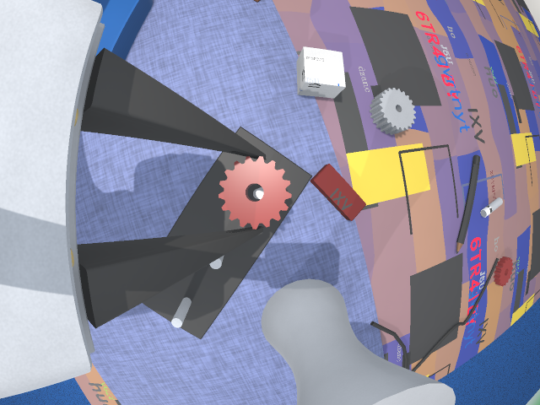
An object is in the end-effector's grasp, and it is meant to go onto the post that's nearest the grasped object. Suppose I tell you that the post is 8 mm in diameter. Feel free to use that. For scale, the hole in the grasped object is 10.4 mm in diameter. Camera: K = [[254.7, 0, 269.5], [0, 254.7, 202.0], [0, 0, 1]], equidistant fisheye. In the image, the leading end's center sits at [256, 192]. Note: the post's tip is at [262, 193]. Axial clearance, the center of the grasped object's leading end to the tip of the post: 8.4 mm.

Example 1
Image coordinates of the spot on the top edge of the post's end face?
[262, 187]
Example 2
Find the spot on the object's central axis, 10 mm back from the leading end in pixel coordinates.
[254, 192]
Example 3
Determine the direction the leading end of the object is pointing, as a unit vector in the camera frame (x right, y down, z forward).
[0.03, -0.03, 1.00]
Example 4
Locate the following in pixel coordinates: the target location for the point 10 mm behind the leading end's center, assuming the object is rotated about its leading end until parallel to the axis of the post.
[257, 192]
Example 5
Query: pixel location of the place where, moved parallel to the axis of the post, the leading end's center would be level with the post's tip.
[255, 192]
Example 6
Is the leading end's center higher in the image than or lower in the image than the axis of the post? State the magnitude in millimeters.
0.4 mm higher
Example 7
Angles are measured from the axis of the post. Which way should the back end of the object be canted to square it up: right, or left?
It should be canted right.
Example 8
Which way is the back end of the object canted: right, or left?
It's canted left.
